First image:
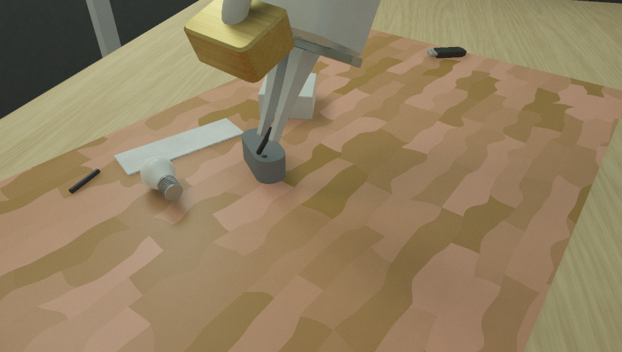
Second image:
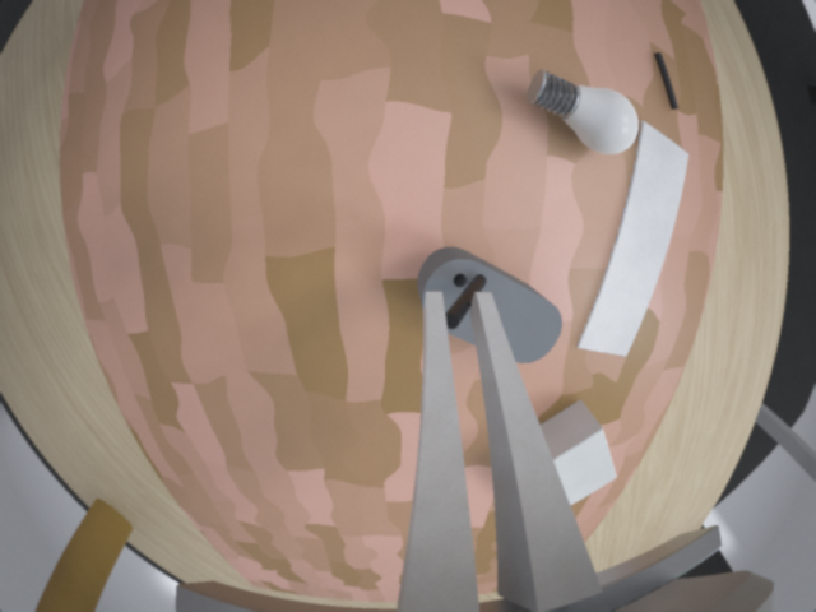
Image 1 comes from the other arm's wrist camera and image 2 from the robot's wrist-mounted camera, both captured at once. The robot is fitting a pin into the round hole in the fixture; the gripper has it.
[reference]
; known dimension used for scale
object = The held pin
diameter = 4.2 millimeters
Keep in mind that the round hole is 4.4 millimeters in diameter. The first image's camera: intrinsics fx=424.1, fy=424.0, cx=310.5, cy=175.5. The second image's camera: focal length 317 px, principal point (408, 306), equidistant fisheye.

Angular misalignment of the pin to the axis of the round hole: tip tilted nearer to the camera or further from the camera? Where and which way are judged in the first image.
Further
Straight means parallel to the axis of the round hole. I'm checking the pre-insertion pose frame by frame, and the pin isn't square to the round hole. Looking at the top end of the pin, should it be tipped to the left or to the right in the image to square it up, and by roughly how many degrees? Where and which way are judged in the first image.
To the left, about 22°
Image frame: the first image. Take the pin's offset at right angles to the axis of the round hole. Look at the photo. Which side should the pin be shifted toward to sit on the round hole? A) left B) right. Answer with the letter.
B
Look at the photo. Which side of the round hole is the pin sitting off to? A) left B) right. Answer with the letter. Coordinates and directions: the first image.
A
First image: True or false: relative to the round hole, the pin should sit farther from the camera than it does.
False
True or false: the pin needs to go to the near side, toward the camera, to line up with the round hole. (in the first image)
True
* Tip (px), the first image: (258, 152)
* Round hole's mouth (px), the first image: (264, 156)
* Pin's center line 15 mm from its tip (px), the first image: (265, 140)
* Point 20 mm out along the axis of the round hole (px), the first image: (263, 134)
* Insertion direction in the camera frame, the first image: [-0.01, 0.80, 0.60]
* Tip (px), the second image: (480, 280)
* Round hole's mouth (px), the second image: (460, 280)
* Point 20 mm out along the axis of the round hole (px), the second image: (475, 303)
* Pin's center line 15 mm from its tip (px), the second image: (466, 299)
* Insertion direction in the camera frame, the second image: [-0.04, -0.36, 0.93]
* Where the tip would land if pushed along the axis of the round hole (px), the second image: (479, 279)
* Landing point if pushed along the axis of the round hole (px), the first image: (258, 153)
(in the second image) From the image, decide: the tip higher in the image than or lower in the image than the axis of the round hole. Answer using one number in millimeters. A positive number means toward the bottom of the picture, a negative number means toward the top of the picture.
-0.3
